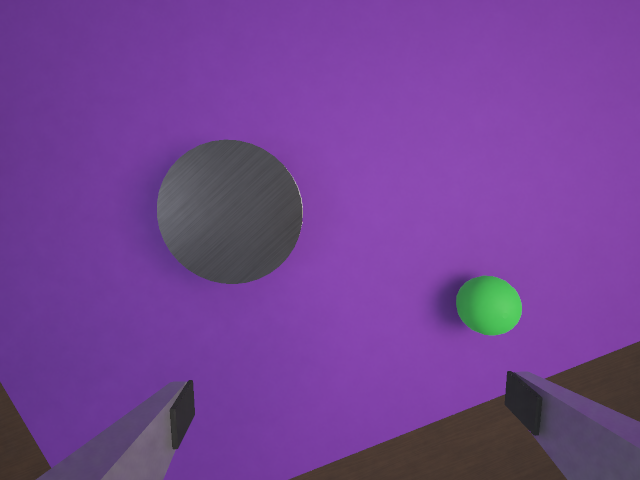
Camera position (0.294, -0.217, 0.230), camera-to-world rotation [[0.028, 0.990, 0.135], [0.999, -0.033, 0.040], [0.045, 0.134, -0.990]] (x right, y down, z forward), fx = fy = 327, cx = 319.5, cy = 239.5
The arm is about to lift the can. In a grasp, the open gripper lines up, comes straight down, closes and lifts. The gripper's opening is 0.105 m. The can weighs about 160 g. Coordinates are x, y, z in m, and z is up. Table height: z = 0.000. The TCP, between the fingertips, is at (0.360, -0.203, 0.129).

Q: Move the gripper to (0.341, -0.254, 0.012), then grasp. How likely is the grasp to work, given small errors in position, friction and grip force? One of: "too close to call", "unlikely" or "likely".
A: unlikely
